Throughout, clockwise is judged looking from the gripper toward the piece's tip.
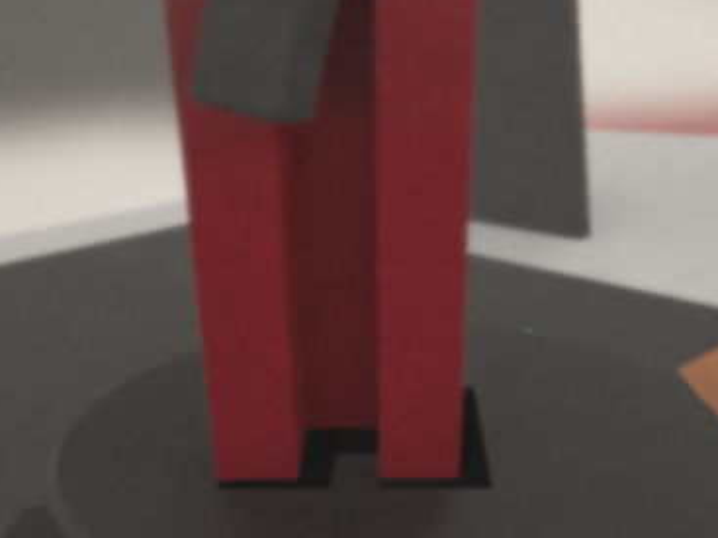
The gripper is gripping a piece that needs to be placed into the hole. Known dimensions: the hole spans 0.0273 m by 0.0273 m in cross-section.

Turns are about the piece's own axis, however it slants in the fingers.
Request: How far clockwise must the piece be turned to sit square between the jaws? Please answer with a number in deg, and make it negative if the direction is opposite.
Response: +17
